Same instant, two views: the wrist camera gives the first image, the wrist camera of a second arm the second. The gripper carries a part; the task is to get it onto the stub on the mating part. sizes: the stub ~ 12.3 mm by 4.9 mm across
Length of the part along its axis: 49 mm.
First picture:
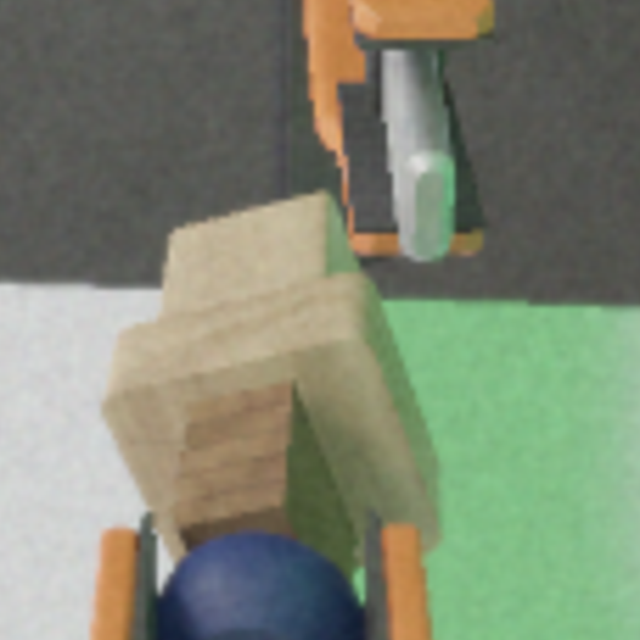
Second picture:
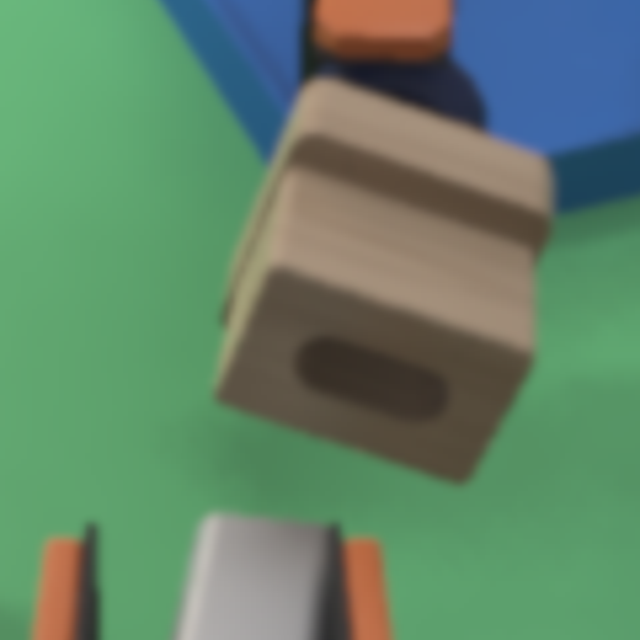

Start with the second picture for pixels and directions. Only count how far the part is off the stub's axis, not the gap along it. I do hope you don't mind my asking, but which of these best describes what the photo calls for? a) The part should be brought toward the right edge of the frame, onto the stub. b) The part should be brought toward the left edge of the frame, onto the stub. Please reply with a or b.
b
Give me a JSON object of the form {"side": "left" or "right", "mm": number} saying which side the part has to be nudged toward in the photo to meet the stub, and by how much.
{"side": "left", "mm": 6.3}
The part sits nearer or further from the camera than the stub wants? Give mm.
Nearer, 13.7 mm.
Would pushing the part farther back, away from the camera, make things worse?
No
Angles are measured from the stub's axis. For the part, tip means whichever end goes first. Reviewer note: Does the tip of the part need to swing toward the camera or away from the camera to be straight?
The tip needs to swing 3.4° toward the camera.
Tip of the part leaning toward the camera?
No
